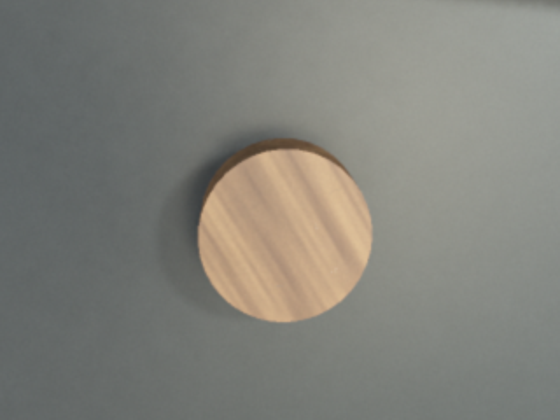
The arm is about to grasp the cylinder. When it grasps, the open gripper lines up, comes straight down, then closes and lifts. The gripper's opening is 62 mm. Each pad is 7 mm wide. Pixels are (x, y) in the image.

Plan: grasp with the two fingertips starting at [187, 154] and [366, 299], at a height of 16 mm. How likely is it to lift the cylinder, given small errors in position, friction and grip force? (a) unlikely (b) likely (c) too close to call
b
